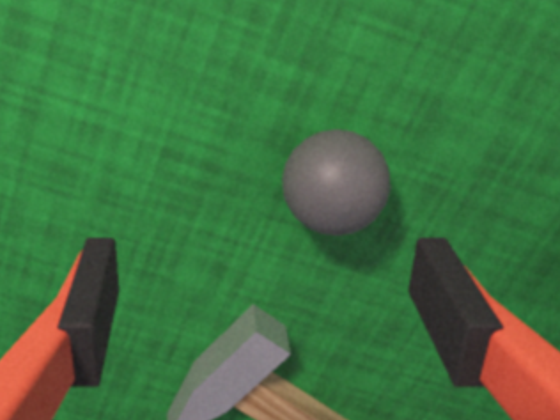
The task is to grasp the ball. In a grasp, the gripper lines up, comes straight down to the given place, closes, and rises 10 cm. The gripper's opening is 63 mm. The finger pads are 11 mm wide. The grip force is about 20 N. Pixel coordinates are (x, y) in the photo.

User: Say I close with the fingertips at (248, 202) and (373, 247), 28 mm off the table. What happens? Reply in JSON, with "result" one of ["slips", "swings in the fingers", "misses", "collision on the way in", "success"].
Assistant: {"result": "slips"}
